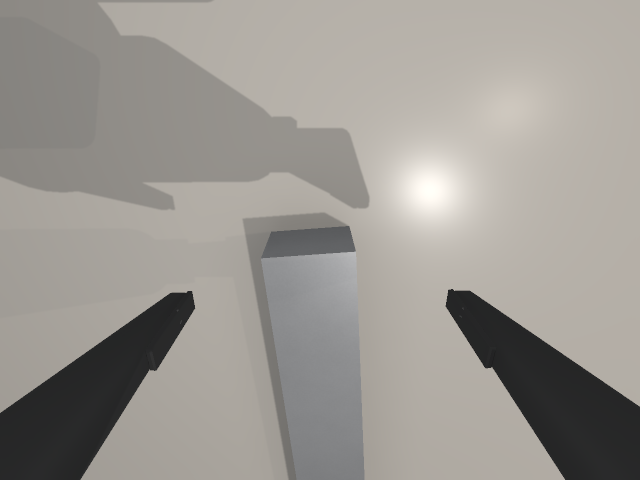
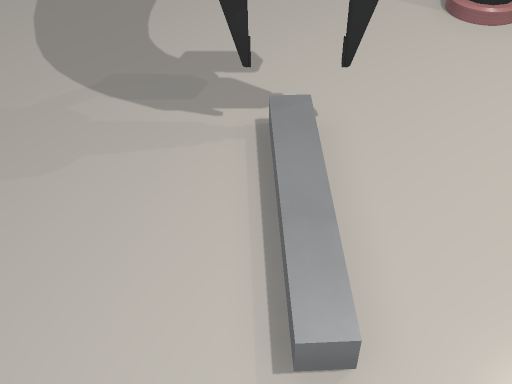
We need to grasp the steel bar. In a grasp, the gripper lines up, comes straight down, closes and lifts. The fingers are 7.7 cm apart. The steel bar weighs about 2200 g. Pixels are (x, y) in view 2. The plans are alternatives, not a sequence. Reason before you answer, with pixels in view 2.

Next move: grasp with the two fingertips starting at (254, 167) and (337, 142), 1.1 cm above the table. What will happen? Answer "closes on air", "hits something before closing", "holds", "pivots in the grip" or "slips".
Way in: clear.
The fingers overlap it by 1.9 cm from their tips.
Width at the pads: 4.2 cm
Once gripped, the pads press on it about 20° from head-on.
Weight: about 2200 g
Center of mass: (303, 205), 6.4 cm horizontally from the middle of where it's gripped
That's more twist than the pads can resist.
Answer: pivots in the grip

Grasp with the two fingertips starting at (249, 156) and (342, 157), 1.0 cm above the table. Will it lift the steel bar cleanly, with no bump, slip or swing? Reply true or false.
Way in: clear.
The fingers overlap it by 1.9 cm from their tips.
Width at the pads: 3.7 cm
Once gripped, the pads press on it head-on.
Weight: about 2200 g
Center of mass: (303, 205), 6.3 cm horizontally from the middle of where it's gripped
That's more twist than the pads can resist.
Answer: false
